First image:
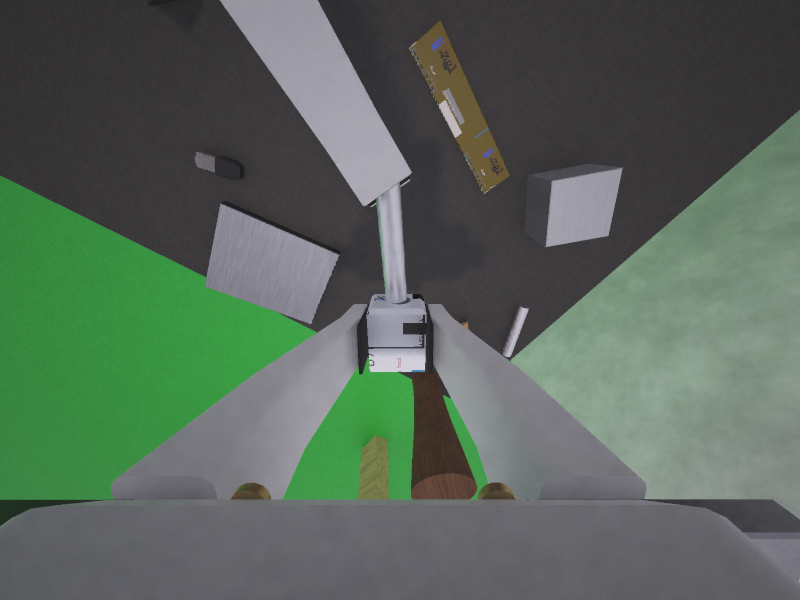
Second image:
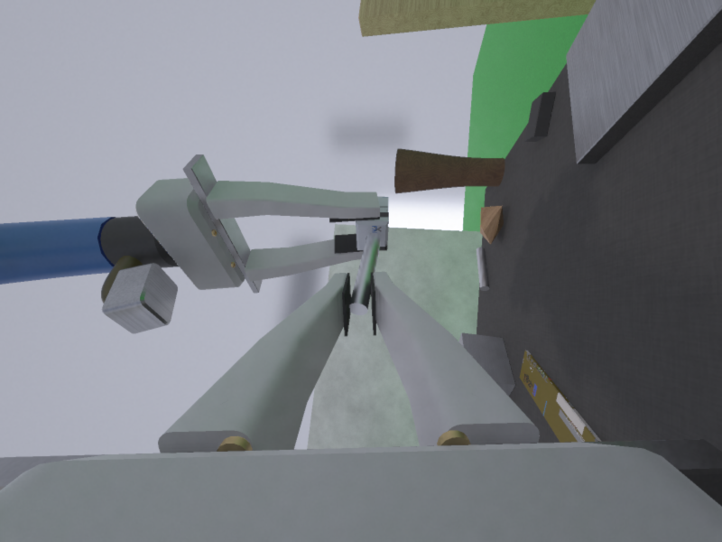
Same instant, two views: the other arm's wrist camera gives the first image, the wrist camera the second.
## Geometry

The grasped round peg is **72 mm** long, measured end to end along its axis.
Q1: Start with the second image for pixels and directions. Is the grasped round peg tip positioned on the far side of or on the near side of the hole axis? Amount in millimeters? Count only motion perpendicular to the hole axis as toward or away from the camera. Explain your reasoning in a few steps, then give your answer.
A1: The second image: tip at (374, 238), hole at (373, 239)
The first image: tip at (396, 298), hole at (399, 300)
Let g be the gap along the axis, d the offset away from the second image's camera, and s the offset to the right in the second image
s ≈ 0.5 mm
In the second image it looks -0.8 mm out along the axis: 0.64 g + 0.77 d = -0.8
In the first image it looks 1.0 mm out along the axis: 0.93 g - 0.02 d + 0.37 s = 1.0
Solving: g = 0.8 mm, d = -1.7 mm
So: near side, 1.7 mm
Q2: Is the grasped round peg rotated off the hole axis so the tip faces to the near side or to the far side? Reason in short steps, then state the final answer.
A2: Tip at (374, 238)
50 mm back along its center line: (363, 283)
If it were straight, that would be at (371, 286)
The difference has a component of 2.4 px to the near side
At about 0.95 px/mm, that's 2.4 / 0.95 = 2.5 mm
Its tail end leans asin(2.5 / 50) = 3° that way, so its tip points to the far side
So: far side
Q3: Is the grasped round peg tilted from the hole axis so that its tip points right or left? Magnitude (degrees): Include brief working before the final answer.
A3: Tip at (374, 238)
50 mm back along its center line: (363, 283)
If it were straight, that would be at (371, 286)
The difference has a component of 7.9 px left
At about 1.48 px/mm, that's 7.9 / 1.48 = 5.3 mm
Its tail end leans asin(5.3 / 50) = 6° that way, so its tip points right
So: right, 6°
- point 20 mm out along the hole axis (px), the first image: (399, 265)
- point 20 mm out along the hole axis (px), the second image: (372, 256)
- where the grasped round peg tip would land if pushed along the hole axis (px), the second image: (374, 238)
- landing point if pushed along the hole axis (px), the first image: (396, 299)
